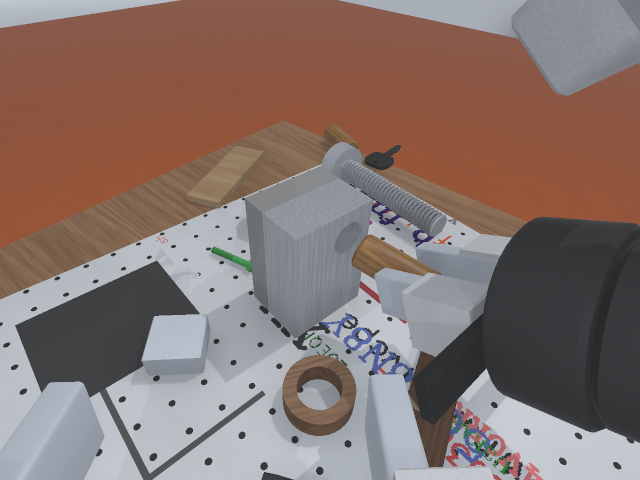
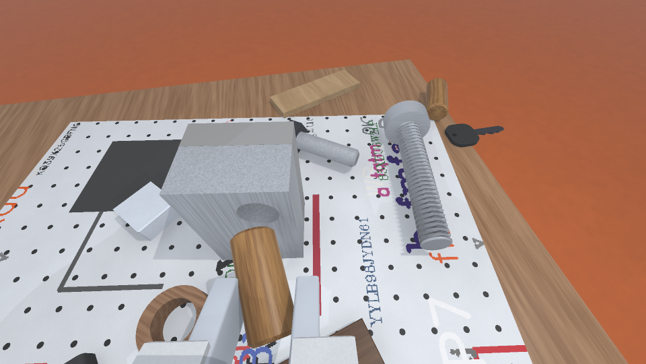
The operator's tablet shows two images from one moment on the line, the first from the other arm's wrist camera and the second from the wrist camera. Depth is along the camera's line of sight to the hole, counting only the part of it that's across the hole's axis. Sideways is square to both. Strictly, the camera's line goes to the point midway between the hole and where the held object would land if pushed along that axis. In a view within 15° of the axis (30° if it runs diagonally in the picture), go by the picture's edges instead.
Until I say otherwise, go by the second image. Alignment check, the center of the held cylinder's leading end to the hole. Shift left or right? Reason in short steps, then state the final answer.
Tip at [252, 234], hole at [258, 214]
Gap along the axis ≈ 10.5 mm
Pushed straight in, it lands at [255, 214]
Its miss has a component of 3.0 px left
Scale that way ≈ 2.12 px/mm
Offset = 3.0 / 2.12 = 1.4 mm
Final answer: Right
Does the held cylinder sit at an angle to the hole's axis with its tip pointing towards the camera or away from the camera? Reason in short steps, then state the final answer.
If it were straight, the held cylinder would be seen about 66° from end-on
It's seen about 71° from end-on
Its rear end leans 71 - 66 = 5° away from the camera, so its tip points towards the camera
Final answer: Towards
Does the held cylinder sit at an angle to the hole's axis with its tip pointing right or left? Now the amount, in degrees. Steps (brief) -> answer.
Tip at [252, 234]
30 mm back along its center line: [266, 301]
If it were straight, that would be at [241, 303]
The difference has a component of 24.6 px right
At about 2.52 px/mm, that's 24.6 / 2.52 = 9.8 mm
Its rear end leans asin(9.8 / 30) = 19° that way, so its tip points left
Final answer: 19 deg left
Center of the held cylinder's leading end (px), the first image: [359, 248]
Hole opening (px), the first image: [348, 238]
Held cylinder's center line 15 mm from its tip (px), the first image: [383, 262]
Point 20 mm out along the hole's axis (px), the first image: [374, 257]
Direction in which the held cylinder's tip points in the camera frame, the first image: [-0.83, -0.49, 0.26]
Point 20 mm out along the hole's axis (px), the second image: [252, 253]
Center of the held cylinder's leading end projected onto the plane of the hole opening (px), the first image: [346, 239]
